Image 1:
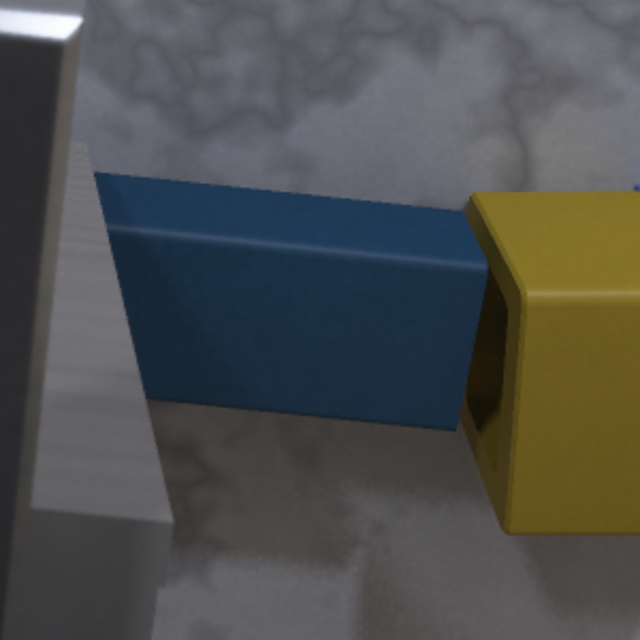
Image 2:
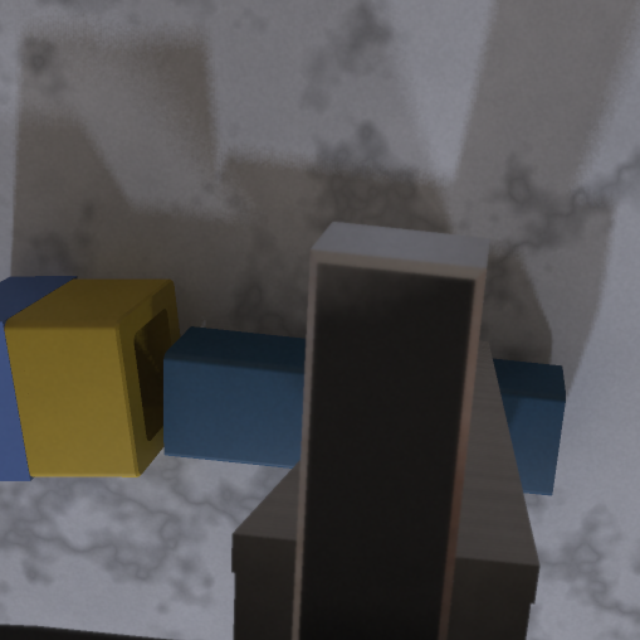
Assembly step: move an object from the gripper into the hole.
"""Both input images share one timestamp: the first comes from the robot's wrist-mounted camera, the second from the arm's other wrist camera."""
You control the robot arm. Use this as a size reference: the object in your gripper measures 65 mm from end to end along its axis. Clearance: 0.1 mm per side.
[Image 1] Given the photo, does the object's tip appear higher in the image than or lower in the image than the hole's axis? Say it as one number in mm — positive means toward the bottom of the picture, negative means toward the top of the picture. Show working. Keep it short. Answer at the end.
Tip at [457, 318], hole at [485, 356]
Gap along the axis ≈ 2.8 mm
Pushed straight in, it lands at [484, 318]
Its miss has a component of 38.3 px toward the top of the picture
Scale that way ≈ 10.45 px/mm
Offset = 38.3 / 10.45 = 3.7 mm
So: -3.7
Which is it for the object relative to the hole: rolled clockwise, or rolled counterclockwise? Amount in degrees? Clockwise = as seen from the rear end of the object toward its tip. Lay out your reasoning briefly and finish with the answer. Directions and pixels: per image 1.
Across its tip, its midline runs from [441, 399] to [474, 234]
Matched to the hole, that would run from [441, 399] to [474, 235]
So it's rolled about 1° counterclockwise
So: 1 degree counterclockwise
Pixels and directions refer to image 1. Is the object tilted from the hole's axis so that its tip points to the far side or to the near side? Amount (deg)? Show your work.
If it were straight, the object would be seen about 77° from end-on
It's seen about 73° from end-on
Its rear end leans 77 - 73 = 4° to the near side, so its tip points to the far side
So: 4 degrees to the far side
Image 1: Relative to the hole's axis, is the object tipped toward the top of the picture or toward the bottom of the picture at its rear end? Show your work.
Tip at [457, 318]
30 mm back along its center line: [165, 287]
If it were straight, that would be at [163, 320]
The difference has a component of 31.7 px toward the top of the picture
At about 10.3 px/mm, that's 31.7 / 10.3 = 3.1 mm
Its rear end leans asin(3.1 / 30) = 6° that way, so its tip points toward the bottom of the picture
So: up
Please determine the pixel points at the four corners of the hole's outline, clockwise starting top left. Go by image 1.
[476, 240], [508, 306], [495, 478], [465, 400]
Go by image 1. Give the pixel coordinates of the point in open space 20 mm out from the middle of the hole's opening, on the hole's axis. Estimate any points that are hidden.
[288, 357]
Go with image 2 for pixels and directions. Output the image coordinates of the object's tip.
[178, 389]
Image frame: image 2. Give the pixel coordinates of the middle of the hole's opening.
[157, 373]
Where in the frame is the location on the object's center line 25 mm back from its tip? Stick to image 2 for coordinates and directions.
[323, 404]
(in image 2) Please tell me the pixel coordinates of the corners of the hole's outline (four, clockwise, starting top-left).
[132, 335], [166, 306], [179, 407], [147, 444]
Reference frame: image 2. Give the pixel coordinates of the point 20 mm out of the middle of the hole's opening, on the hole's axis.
[274, 373]
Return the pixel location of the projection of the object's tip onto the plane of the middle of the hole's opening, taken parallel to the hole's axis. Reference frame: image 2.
[163, 389]
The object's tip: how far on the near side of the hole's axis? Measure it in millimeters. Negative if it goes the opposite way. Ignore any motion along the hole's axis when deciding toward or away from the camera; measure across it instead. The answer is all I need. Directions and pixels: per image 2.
-2.8
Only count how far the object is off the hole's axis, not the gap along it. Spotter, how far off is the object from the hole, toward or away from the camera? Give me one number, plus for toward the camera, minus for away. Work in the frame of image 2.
-2.8 mm
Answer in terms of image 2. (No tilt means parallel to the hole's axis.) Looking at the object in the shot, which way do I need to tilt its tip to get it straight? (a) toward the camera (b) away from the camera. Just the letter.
b
